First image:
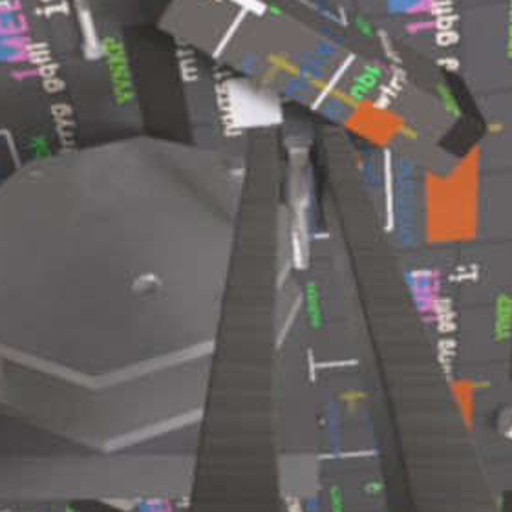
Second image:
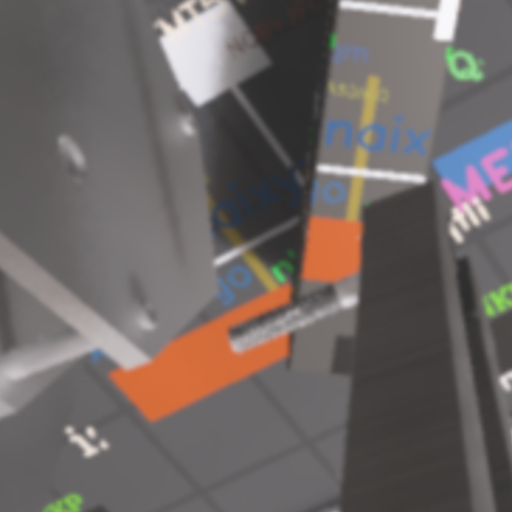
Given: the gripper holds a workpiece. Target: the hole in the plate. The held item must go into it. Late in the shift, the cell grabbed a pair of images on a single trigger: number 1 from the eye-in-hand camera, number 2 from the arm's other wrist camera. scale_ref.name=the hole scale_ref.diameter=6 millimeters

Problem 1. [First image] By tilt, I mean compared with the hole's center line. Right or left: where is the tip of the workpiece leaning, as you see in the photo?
right
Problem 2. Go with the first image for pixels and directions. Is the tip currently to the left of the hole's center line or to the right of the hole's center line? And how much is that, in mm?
42.9 mm right
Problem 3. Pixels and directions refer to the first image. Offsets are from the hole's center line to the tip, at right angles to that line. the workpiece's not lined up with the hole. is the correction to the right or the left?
to the left
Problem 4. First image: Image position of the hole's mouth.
(147, 284)
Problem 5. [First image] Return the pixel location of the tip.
(299, 263)
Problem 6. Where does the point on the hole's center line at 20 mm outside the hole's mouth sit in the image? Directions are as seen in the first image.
(141, 228)
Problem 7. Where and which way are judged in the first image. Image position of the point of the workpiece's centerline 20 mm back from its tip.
(298, 205)
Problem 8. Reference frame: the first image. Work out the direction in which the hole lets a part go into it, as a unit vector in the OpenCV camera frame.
[0.02, 0.86, 0.50]
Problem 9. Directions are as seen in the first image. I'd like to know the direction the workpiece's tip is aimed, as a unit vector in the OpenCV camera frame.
[0.05, 0.87, 0.49]
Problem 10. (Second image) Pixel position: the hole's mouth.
(72, 159)
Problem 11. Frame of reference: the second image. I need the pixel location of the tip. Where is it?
(233, 340)
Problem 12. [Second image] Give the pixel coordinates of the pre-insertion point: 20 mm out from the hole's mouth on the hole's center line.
(186, 111)
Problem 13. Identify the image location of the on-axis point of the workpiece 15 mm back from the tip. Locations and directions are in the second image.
(311, 307)
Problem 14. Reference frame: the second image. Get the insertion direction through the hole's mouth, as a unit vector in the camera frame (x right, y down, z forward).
[-0.91, 0.36, 0.21]
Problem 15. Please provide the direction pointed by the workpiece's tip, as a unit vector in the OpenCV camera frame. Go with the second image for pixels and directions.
[-0.89, 0.40, 0.21]
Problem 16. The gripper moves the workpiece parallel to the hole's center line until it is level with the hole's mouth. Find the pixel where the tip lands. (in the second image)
(201, 352)
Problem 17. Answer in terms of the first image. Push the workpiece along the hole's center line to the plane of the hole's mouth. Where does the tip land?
(299, 280)
